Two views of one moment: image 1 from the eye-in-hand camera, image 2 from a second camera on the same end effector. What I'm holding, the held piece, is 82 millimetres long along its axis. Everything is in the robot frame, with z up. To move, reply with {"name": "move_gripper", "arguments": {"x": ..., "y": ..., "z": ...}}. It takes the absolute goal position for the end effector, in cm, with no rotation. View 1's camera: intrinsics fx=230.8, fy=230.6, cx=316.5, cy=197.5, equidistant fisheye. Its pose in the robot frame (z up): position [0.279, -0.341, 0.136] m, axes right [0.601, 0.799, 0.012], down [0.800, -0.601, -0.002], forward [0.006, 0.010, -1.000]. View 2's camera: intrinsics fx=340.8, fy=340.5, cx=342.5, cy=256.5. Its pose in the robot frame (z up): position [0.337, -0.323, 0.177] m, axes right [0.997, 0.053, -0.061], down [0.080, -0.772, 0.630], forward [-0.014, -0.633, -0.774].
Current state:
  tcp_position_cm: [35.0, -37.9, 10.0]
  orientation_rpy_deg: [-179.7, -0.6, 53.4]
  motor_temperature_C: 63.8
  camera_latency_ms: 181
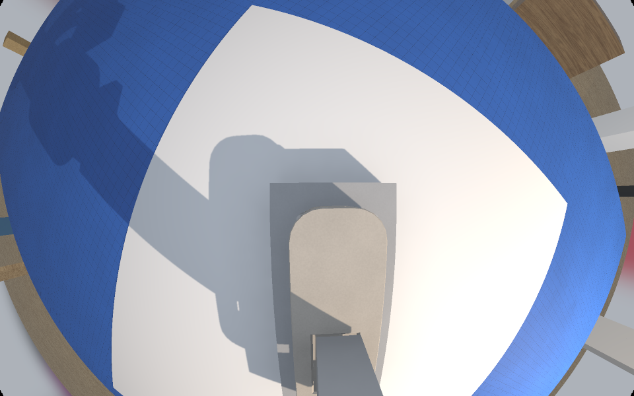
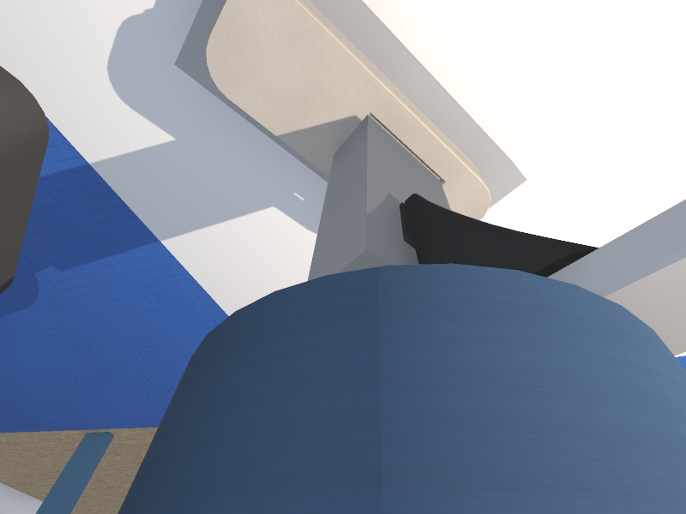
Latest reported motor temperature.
63.8 C
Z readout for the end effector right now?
10.0 cm
